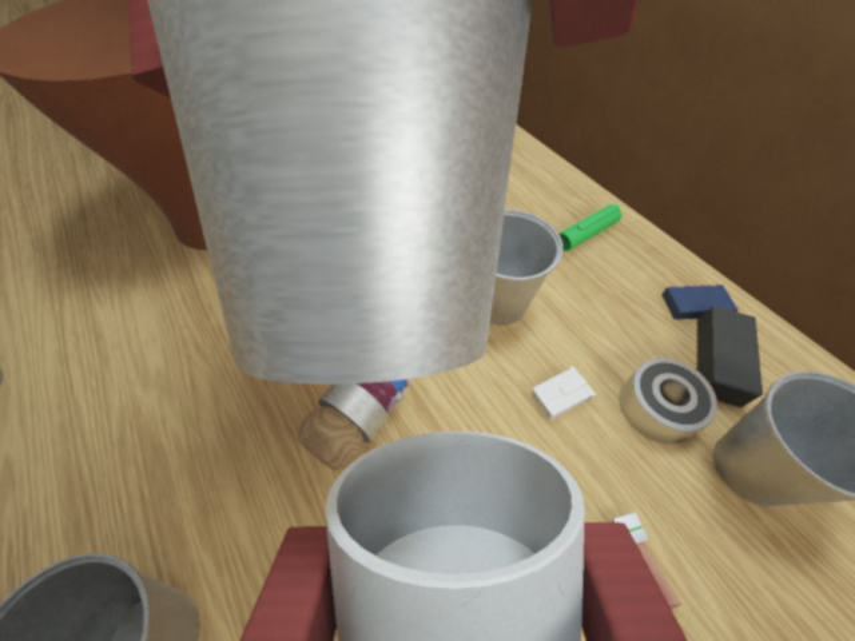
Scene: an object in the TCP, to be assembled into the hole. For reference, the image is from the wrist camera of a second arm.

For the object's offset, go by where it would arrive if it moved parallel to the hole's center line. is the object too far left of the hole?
yes
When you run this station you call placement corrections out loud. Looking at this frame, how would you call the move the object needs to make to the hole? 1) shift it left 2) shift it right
2
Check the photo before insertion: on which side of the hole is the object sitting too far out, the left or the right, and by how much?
The left, 12.7 mm
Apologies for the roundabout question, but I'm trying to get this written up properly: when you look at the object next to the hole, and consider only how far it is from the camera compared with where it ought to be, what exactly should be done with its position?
Move it farther from the camera
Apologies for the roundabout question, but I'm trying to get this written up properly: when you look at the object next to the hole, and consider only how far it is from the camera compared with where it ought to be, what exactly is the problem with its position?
It's too close to the camera
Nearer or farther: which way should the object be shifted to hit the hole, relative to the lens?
Farther
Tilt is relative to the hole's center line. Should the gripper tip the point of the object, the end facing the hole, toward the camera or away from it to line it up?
Away from it
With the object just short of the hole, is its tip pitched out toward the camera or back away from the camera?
Out toward the camera
